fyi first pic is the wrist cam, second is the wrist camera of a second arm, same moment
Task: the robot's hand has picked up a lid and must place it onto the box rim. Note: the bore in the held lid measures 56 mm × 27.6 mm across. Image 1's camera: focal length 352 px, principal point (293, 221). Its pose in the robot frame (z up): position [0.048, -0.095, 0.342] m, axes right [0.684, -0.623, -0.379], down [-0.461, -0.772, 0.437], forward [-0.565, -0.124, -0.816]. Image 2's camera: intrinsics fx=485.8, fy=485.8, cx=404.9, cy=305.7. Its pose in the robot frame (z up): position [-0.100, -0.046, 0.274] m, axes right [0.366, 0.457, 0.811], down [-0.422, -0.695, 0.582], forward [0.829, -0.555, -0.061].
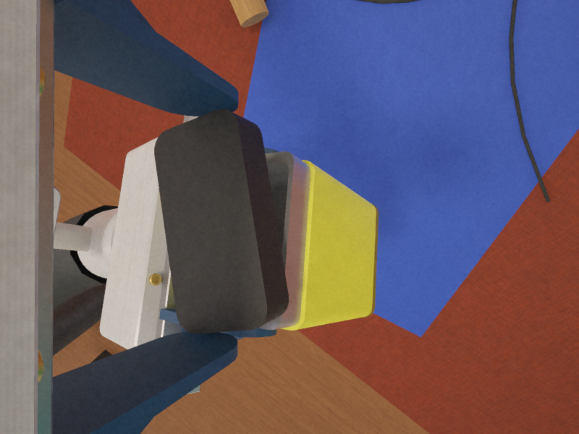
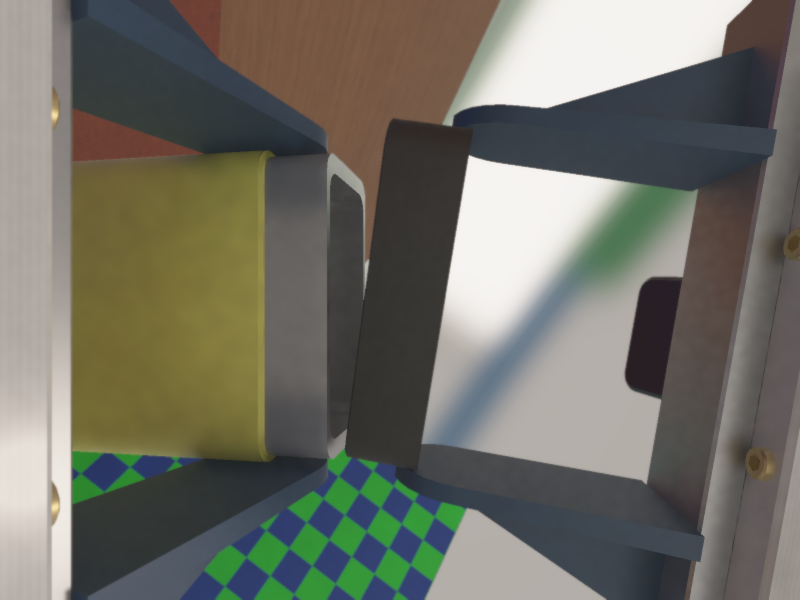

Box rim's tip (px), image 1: (252, 236)
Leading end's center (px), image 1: (233, 223)
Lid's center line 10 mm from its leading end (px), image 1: (212, 223)
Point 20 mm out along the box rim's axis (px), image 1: (207, 226)
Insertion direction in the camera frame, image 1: [0.50, 0.17, 0.85]
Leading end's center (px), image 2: (378, 289)
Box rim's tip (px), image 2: (348, 306)
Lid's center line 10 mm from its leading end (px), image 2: (430, 297)
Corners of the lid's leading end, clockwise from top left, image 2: (387, 110), (408, 139), (372, 402), (341, 469)
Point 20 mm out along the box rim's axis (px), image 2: (450, 306)
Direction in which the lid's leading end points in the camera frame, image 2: [-0.98, -0.16, 0.08]
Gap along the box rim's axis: 6.6 mm
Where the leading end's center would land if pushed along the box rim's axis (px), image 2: (344, 289)
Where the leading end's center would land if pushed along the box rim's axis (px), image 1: (246, 226)

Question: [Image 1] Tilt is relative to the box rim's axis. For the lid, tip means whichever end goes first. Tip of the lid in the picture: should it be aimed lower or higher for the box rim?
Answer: lower

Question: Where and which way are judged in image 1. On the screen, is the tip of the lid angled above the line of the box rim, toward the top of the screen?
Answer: Yes

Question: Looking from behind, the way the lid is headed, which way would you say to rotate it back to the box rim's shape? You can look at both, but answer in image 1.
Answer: Clockwise.

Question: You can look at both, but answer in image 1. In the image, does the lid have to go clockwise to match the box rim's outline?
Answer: Yes.

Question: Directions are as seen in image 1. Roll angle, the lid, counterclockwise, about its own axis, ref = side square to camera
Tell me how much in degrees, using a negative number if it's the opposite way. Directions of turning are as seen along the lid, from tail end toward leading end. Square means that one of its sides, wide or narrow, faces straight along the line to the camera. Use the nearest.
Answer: 11

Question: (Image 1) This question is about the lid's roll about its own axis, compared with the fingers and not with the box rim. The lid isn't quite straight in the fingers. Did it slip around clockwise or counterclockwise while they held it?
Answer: It slipped around counterclockwise, 11 degrees.

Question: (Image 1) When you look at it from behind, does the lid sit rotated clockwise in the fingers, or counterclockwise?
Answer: counterclockwise

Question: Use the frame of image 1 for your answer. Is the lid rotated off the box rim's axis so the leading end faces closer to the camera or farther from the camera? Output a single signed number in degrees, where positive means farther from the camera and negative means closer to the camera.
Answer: 7

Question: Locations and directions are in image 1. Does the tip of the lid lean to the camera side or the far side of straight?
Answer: It leans to the far side, by 7°.

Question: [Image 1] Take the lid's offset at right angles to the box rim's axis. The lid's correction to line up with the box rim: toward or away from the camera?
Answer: Toward
